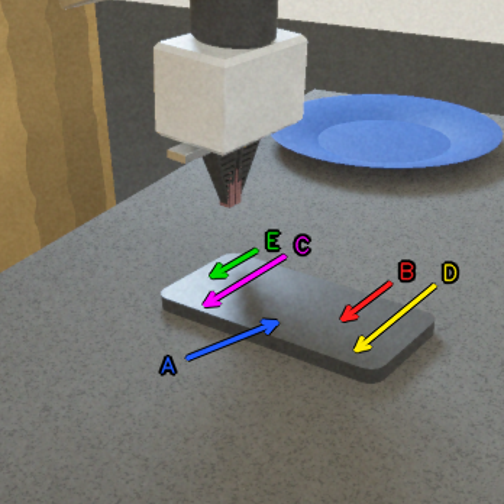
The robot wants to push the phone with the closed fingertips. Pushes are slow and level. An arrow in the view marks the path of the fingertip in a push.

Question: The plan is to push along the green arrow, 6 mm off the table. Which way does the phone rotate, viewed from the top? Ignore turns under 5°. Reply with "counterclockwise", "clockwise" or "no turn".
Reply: counterclockwise
